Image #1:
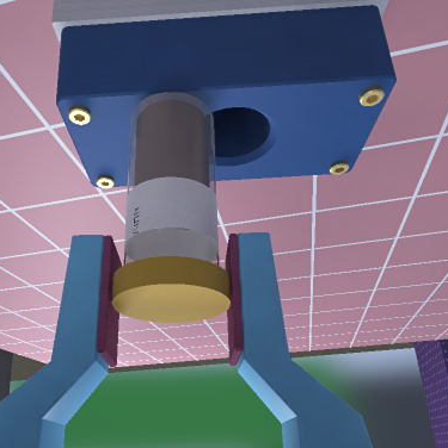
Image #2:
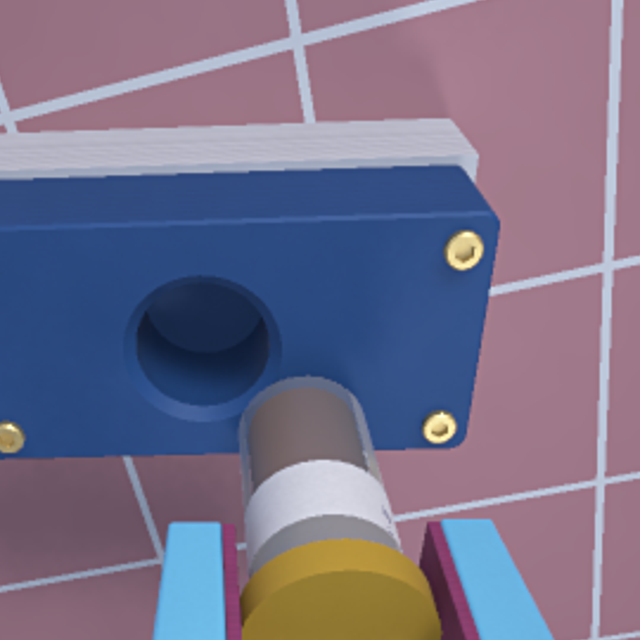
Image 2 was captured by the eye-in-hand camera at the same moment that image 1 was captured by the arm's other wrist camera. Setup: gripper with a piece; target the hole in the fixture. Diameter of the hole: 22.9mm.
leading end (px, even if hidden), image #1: (172,120)
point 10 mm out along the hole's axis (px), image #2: (201,381)
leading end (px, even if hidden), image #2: (301,429)
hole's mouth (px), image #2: (202,352)
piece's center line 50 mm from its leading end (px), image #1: (171,296)
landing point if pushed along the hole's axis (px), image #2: (300,419)
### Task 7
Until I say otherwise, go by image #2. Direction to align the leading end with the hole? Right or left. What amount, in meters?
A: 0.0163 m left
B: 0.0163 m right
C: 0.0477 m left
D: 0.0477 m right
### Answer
A
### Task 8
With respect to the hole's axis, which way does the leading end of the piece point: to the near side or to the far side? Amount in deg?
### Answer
near side, 1°
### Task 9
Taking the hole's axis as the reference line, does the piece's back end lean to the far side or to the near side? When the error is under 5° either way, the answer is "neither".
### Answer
neither
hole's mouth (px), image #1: (232,139)
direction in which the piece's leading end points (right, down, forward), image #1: [-0.01, -0.93, 0.37]
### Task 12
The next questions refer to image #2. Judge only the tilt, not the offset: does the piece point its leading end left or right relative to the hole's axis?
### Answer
left
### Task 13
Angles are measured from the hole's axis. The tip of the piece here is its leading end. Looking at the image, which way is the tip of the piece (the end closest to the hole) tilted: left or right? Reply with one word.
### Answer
left
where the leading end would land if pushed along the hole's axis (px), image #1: (171,110)
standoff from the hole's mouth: 0.0033 m
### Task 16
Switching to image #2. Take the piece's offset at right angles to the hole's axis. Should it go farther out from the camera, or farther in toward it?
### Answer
Farther in toward the camera, 14.1 mm.
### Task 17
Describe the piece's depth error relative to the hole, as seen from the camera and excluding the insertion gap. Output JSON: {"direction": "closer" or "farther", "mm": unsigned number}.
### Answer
{"direction": "farther", "mm": 14.1}
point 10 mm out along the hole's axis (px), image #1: (234,168)
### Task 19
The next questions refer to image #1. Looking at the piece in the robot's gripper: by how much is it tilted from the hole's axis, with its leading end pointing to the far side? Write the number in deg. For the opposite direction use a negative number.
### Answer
1
